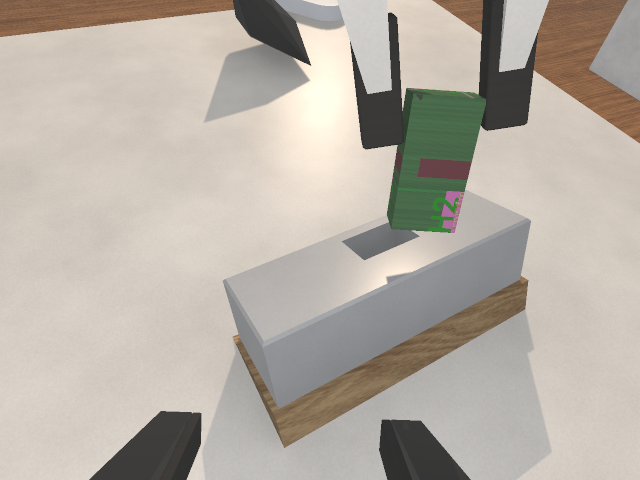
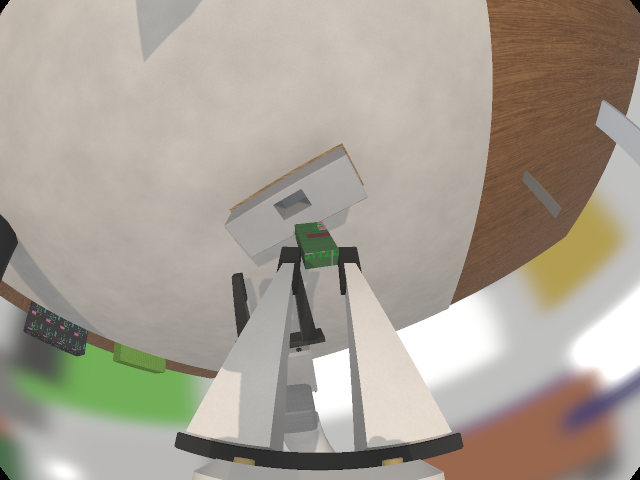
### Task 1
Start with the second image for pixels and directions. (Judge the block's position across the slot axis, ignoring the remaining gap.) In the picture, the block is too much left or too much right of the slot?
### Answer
Too much right

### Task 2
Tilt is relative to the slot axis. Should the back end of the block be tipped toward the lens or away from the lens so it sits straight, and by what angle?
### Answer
Away from the lens, 6.0°

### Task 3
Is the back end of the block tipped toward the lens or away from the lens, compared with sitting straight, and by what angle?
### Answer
Toward the lens, 6.0°

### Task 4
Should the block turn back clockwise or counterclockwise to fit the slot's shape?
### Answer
counterclockwise

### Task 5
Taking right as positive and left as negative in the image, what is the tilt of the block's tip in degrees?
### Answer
-9.7°

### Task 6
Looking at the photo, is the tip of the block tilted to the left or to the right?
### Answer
To the left.

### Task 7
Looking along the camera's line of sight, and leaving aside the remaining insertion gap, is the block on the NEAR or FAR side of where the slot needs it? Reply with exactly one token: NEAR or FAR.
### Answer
FAR
